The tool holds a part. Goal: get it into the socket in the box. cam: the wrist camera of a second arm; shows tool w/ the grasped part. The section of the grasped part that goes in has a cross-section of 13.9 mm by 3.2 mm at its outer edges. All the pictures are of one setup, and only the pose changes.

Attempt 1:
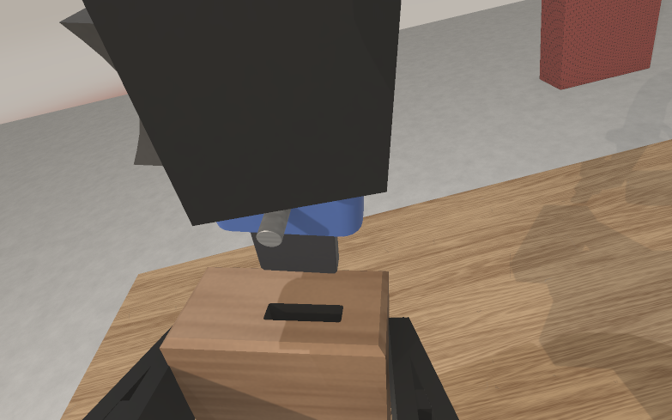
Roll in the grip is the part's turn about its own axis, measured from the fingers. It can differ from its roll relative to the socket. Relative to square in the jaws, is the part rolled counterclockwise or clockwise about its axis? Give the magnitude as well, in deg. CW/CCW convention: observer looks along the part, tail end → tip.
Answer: clockwise, 17.0°
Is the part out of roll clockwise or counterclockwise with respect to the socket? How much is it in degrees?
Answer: counterclockwise, 0.8°
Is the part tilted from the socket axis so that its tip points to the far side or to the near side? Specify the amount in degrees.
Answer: far side, 11.2°
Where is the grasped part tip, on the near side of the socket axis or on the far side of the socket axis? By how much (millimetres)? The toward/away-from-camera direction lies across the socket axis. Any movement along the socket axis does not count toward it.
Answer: far side, 4.0 mm
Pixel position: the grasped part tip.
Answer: (300, 264)
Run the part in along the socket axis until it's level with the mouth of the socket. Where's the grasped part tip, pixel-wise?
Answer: (306, 294)
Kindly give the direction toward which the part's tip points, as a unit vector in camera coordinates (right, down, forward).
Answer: [-0.02, 0.76, 0.65]

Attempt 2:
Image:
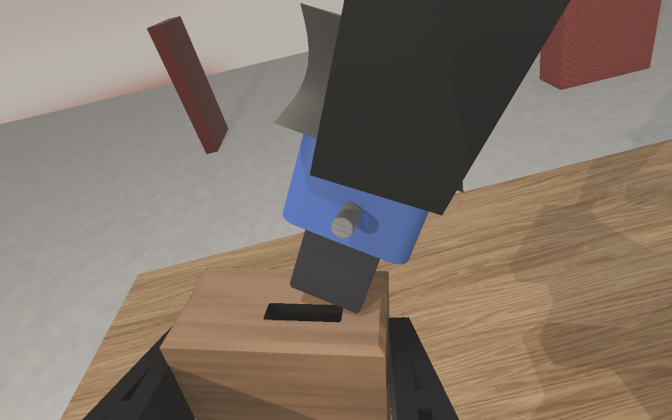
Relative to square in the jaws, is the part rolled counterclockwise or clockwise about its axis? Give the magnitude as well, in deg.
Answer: clockwise, 8.9°
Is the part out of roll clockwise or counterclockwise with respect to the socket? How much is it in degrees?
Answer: clockwise, 8.9°
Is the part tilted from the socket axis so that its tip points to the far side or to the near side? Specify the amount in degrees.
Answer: near side, 3.8°
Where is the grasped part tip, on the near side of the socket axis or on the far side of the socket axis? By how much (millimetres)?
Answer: far side, 0.7 mm
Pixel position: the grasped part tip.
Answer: (326, 295)
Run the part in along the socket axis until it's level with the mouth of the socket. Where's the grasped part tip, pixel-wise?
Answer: (327, 303)
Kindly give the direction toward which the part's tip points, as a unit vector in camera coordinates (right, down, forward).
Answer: [-0.30, 0.89, 0.34]

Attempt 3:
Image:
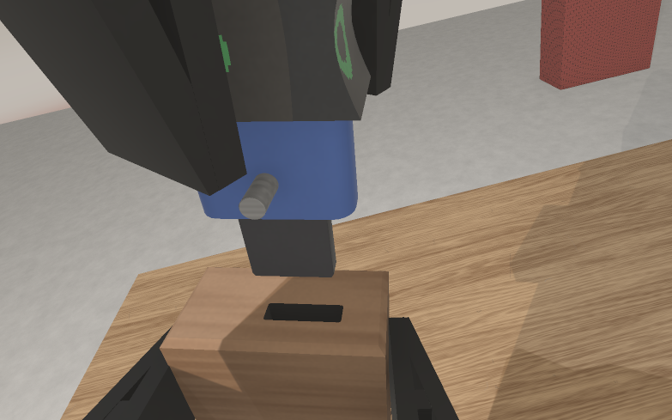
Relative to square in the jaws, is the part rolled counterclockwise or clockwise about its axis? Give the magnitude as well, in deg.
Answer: counterclockwise, 28.0°
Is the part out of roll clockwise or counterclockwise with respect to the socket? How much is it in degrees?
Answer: 0.0°
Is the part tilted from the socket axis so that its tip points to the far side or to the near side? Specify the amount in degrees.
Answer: near side, 0.3°
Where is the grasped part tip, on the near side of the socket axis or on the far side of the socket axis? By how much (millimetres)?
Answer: far side, 0.1 mm
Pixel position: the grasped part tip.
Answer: (295, 269)
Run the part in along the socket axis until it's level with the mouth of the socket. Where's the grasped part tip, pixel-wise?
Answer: (303, 312)
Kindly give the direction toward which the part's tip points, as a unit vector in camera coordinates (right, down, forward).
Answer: [0.04, 0.87, 0.50]

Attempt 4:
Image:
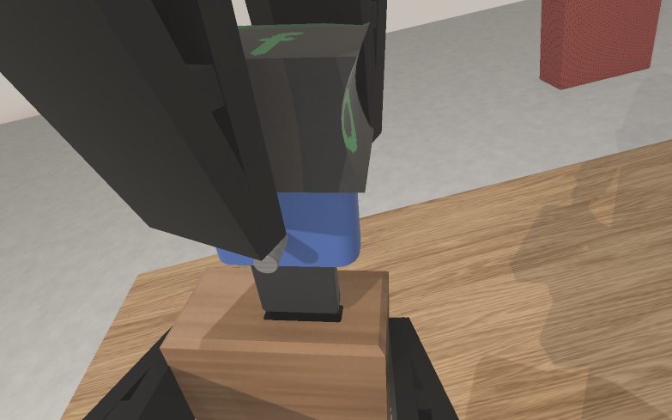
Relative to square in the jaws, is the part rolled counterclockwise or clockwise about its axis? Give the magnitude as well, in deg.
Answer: counterclockwise, 21.0°
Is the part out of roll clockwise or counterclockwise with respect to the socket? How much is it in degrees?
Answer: 0.0°
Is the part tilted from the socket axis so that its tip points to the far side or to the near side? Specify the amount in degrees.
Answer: far side, 0.2°
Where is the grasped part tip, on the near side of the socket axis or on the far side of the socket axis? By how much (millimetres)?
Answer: far side, 0.2 mm
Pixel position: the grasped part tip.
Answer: (302, 305)
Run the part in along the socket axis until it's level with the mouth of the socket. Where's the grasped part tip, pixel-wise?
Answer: (303, 311)
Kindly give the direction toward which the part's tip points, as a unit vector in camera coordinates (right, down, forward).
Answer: [0.04, 0.86, 0.50]

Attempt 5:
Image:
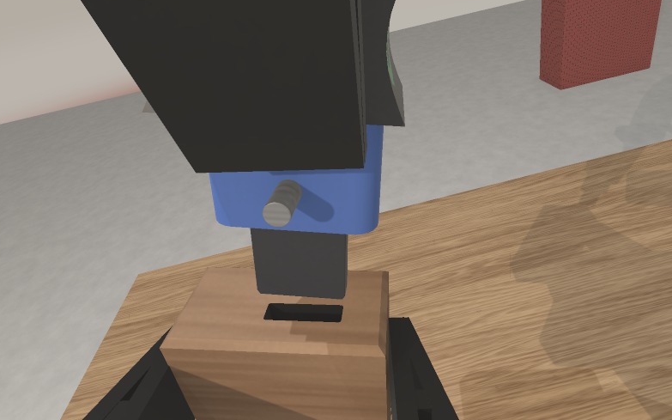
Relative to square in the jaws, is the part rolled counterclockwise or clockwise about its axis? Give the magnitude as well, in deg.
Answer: clockwise, 0.4°
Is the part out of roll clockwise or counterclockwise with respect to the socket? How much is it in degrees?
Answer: counterclockwise, 0.4°
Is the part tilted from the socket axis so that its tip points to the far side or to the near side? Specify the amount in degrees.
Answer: near side, 3.8°
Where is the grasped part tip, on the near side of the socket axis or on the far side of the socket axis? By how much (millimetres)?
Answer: near side, 4.9 mm
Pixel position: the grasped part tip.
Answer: (303, 289)
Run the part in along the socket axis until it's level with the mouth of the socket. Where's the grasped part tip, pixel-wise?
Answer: (311, 333)
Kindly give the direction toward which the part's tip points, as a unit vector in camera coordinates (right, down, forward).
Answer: [-0.04, 0.91, 0.42]

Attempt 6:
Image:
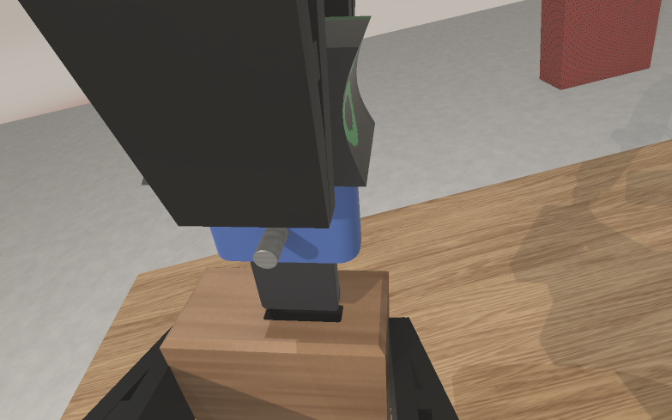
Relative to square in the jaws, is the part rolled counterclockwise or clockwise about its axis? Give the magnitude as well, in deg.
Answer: 0.0°
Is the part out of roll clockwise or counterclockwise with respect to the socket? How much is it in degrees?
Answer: 0.0°
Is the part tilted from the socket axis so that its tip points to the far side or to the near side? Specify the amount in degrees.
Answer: 0.0°
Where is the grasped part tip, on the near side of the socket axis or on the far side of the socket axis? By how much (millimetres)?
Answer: 0.0 mm
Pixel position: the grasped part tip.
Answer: (302, 302)
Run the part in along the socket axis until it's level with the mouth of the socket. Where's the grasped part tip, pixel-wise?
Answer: (303, 312)
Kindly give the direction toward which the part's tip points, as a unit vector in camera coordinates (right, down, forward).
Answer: [0.04, 0.87, 0.50]

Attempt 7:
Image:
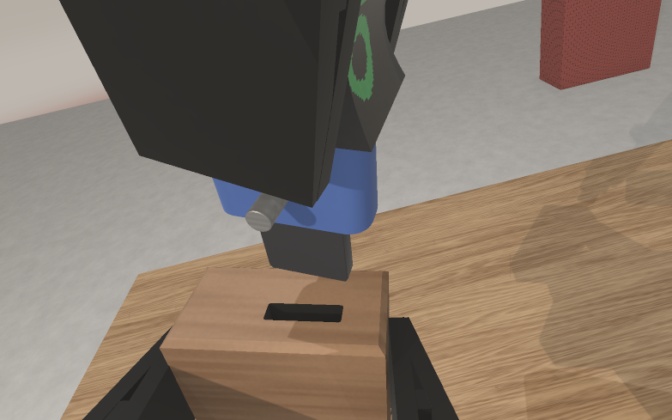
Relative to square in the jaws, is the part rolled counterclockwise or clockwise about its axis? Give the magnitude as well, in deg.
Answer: counterclockwise, 0.1°
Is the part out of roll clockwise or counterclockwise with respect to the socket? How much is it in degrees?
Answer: clockwise, 10.6°
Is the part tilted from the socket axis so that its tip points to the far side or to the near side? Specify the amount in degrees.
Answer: far side, 5.7°
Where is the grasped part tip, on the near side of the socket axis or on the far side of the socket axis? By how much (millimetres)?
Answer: near side, 1.0 mm
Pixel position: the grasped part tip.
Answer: (311, 267)
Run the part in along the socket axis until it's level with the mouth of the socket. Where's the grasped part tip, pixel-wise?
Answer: (318, 313)
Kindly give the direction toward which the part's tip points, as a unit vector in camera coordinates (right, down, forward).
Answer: [0.03, 0.81, 0.58]

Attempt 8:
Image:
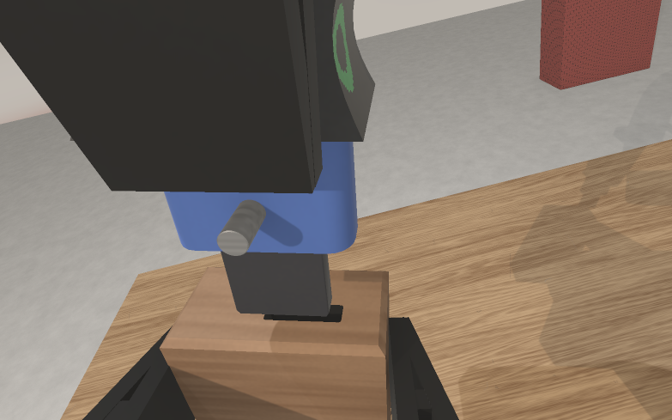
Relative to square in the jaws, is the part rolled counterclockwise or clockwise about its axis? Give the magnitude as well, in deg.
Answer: 0.0°
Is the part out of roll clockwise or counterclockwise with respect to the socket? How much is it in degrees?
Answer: 0.0°
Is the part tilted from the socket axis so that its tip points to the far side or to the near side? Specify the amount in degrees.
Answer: near side, 2.1°
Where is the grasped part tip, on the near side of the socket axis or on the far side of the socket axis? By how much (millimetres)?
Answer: near side, 7.8 mm
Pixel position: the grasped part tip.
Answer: (285, 306)
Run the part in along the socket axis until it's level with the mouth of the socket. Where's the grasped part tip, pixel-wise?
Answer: (296, 354)
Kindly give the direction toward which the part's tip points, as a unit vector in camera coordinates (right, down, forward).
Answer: [0.03, 0.89, 0.46]
